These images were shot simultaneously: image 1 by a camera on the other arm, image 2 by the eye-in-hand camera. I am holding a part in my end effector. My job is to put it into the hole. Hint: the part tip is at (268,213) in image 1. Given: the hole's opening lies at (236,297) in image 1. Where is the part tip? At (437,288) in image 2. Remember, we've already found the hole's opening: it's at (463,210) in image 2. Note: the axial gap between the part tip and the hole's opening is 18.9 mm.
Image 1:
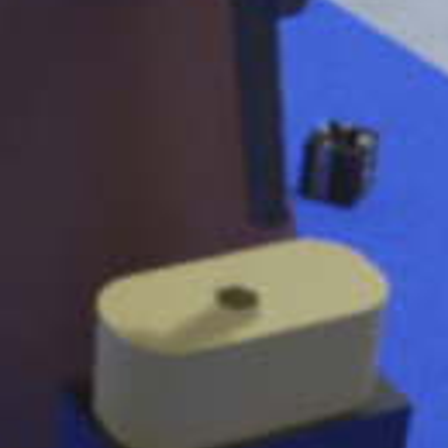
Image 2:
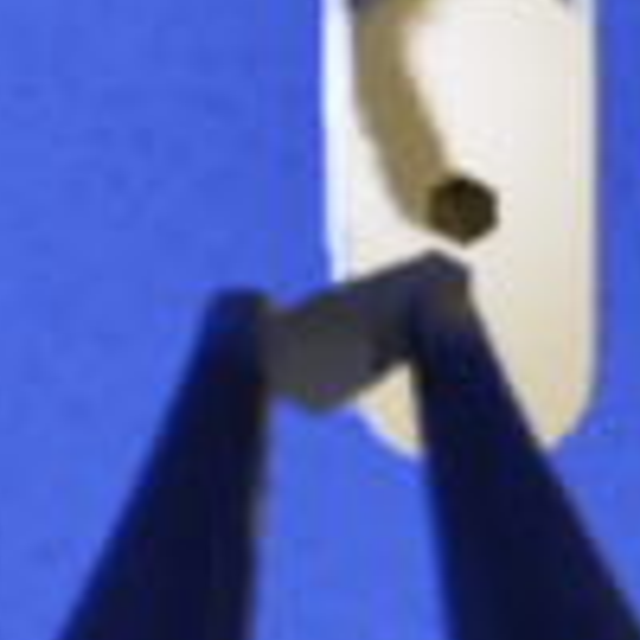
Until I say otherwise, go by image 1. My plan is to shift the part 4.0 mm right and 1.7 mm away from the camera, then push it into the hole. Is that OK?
Not yet. That move goes the wrong way. Tilt the part's back end 7° right and 15° away from the camera, pivoting on its tip. Shift the part 4.0 mm left and 1.7 mm away from the camera. Then guide it straight in.
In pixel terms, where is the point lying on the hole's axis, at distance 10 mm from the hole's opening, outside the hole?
(241,250)
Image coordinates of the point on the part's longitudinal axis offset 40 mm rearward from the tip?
(255,31)
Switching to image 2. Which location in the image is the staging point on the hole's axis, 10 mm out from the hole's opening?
(469,237)
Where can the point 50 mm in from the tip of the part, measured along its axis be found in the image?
(352,335)
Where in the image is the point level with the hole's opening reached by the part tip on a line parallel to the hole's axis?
(429,233)
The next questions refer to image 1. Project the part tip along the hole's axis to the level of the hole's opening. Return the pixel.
(258,305)
